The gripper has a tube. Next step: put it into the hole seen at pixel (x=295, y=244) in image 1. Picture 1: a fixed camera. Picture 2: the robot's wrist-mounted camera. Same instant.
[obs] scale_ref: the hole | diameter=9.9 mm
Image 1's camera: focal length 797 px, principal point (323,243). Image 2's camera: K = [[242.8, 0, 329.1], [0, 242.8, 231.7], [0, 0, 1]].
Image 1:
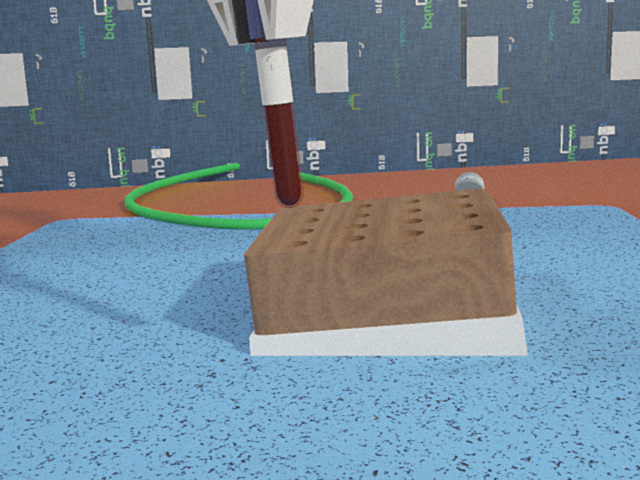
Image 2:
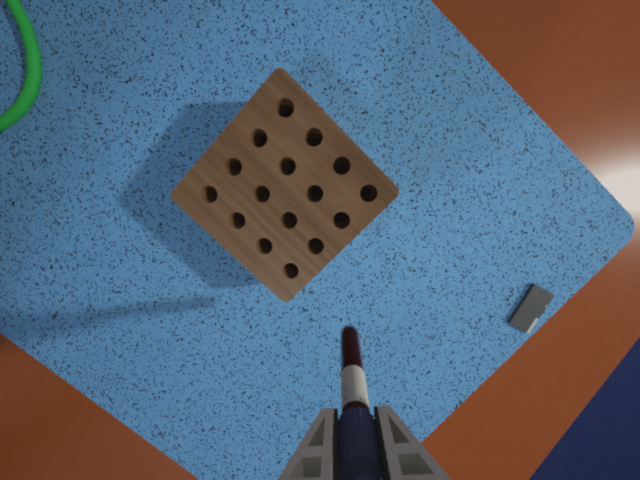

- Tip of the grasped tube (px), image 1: (290,207)
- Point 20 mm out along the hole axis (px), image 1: (288,191)
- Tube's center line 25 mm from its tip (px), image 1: (280,128)
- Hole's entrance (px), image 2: (290,270)
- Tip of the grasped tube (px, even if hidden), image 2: (349,329)
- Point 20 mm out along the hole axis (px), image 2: (283,283)
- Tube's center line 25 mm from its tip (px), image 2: (351,361)
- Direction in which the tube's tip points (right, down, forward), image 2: [0.03, -0.17, 0.99]
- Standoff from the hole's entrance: 0.0213 m
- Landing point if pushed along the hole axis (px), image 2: (347,309)
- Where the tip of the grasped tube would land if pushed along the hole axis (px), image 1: (299,272)
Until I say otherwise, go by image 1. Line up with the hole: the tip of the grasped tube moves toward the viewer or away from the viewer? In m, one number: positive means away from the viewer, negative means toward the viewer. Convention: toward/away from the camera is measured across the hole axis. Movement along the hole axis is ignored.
0.0425
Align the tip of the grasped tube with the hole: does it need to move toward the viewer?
No
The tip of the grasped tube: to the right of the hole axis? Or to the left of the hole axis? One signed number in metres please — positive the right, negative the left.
0.0002
